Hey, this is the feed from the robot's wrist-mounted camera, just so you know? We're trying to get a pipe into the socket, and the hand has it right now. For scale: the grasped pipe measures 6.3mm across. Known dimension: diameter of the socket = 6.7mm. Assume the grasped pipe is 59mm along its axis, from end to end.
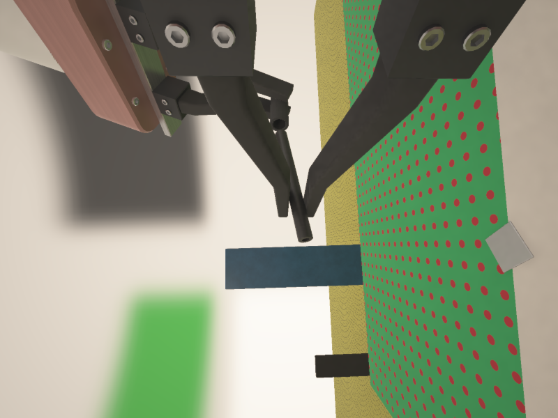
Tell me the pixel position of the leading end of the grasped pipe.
[280, 134]

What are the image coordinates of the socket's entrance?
[279, 124]

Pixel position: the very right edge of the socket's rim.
[285, 124]

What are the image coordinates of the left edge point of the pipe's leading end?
[274, 135]

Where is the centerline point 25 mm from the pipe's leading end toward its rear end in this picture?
[289, 173]

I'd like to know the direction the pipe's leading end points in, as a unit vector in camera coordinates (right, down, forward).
[-0.17, -0.86, 0.47]

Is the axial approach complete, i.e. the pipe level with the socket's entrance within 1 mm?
No

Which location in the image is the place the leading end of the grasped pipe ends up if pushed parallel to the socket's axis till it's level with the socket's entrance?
[280, 126]

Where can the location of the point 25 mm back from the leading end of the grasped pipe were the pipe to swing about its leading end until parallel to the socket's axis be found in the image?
[280, 173]

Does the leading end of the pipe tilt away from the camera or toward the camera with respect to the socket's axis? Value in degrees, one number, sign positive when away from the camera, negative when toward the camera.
0

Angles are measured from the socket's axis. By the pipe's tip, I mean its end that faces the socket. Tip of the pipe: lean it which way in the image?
Right

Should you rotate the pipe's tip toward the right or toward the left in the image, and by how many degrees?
Toward the right, 10°

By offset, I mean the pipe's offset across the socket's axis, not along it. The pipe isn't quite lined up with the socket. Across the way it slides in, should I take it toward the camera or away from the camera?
toward
